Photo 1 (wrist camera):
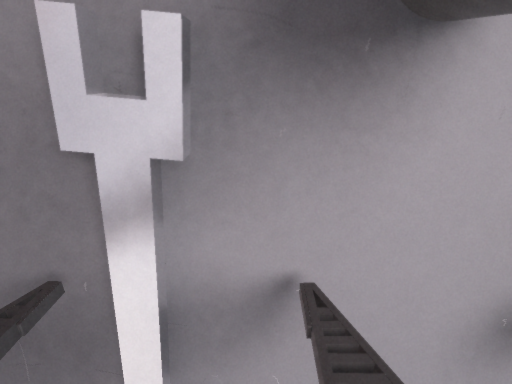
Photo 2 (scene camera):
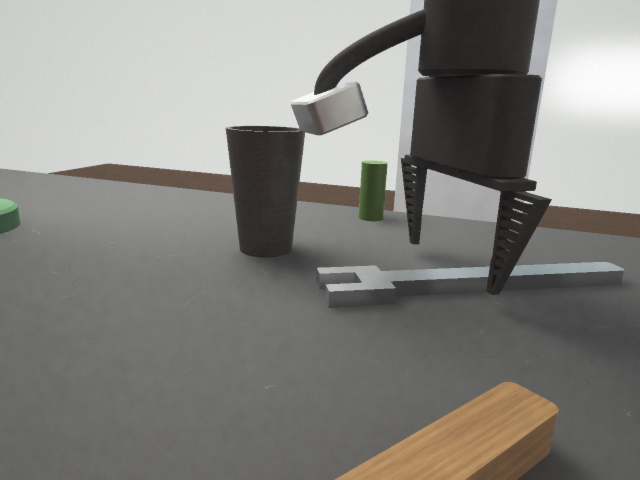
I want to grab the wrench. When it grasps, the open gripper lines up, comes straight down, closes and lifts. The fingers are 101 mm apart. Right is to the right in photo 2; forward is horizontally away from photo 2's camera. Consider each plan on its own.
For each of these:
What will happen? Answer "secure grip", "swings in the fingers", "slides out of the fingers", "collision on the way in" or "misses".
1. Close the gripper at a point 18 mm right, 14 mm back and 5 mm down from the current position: secure grip
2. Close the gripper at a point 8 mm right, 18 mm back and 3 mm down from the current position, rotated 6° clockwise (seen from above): secure grip
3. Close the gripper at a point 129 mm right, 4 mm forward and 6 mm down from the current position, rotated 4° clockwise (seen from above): swings in the fingers
